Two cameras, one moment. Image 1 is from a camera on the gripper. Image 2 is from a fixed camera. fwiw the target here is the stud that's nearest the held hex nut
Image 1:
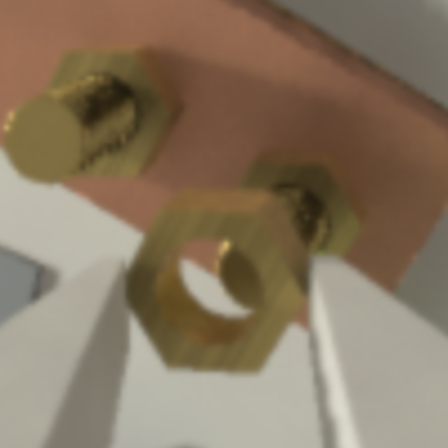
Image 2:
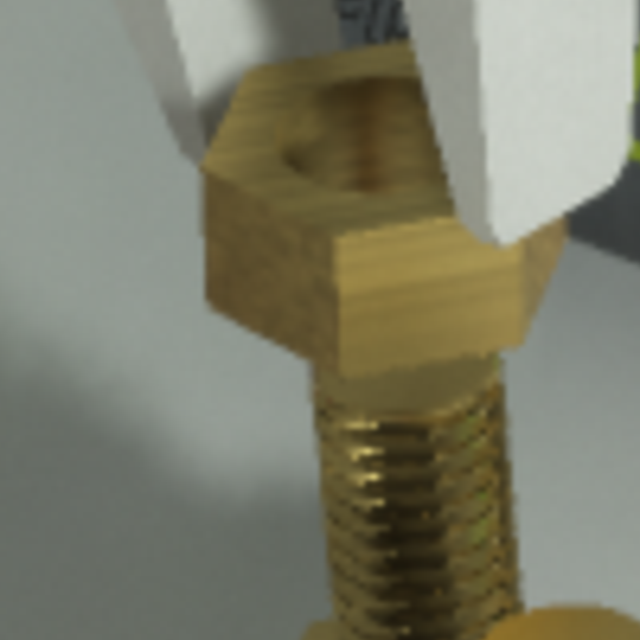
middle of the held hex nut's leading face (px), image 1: (230, 266)
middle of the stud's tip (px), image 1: (260, 271)
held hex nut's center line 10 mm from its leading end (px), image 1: (209, 293)
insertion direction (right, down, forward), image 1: [0.09, -0.32, 0.94]
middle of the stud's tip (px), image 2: (405, 359)
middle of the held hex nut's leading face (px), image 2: (387, 279)
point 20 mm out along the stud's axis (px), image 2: (380, 76)
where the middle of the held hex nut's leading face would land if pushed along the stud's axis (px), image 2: (397, 393)
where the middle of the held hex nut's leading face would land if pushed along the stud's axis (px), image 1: (243, 249)

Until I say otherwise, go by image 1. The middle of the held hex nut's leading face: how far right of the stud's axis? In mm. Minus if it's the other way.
-2.1

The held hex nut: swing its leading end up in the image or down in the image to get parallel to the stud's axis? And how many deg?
down, 1 deg

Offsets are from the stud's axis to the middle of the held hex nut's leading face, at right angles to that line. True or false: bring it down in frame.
True
